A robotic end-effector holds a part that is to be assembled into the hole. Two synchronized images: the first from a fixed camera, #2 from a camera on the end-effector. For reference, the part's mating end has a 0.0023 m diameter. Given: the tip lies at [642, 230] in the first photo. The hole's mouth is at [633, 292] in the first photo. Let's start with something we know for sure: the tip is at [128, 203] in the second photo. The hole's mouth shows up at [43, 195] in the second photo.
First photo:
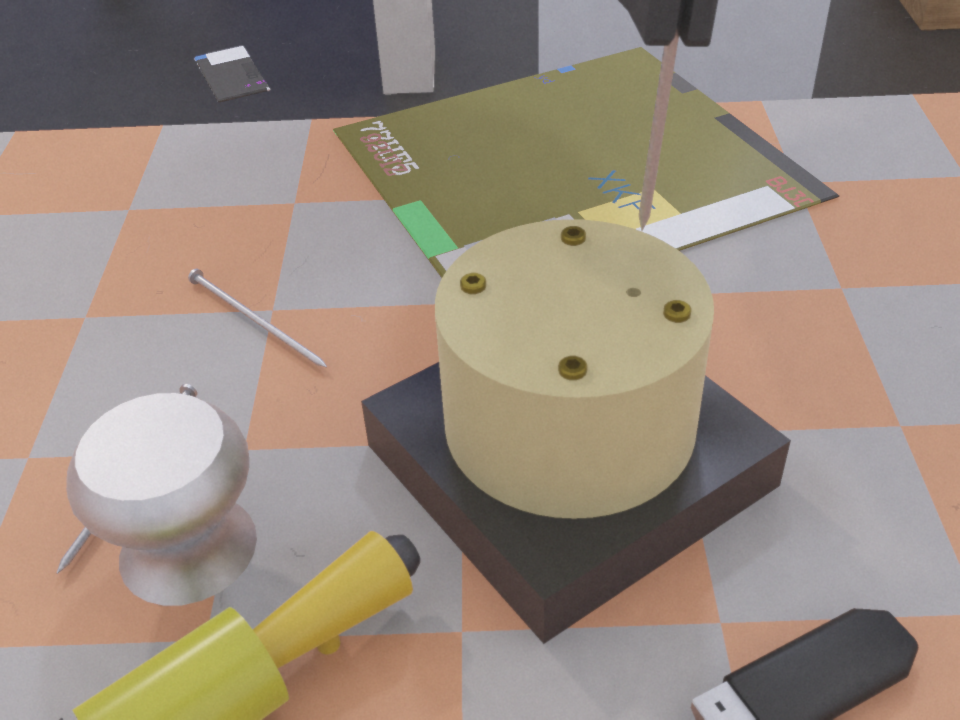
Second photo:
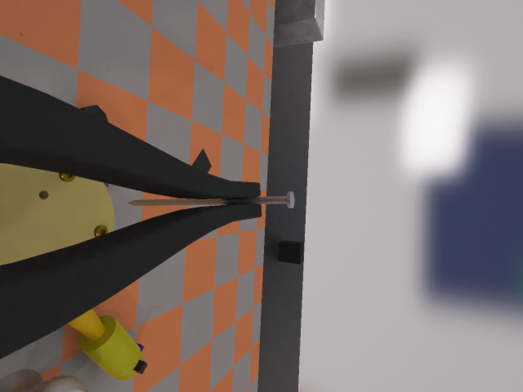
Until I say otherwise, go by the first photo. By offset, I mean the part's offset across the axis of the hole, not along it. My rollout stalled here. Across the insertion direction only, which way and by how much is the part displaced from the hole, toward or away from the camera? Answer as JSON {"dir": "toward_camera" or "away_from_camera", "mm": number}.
{"dir": "toward_camera", "mm": 13.6}

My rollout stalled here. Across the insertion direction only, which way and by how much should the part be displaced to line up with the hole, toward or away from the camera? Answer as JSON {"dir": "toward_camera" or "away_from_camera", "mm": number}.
{"dir": "away_from_camera", "mm": 13.6}

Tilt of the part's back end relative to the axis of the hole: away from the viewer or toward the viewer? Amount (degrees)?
away, 1 degree

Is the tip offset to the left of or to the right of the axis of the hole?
right

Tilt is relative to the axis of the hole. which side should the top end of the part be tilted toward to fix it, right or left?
left
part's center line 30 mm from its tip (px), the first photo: [663, 89]
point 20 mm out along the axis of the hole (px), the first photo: [639, 217]
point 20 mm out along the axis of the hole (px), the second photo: [82, 197]
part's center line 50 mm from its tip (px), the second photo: [250, 200]
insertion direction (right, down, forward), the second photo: [-0.93, -0.04, 0.37]
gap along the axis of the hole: 26.5 mm
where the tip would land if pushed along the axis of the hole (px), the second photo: [78, 200]
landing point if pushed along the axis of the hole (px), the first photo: [633, 332]

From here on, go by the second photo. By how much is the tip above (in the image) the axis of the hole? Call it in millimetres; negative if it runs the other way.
-1.2

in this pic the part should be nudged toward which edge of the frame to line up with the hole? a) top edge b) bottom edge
a

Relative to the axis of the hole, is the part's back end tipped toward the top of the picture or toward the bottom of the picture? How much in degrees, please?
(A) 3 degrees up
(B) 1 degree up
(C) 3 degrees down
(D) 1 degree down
A
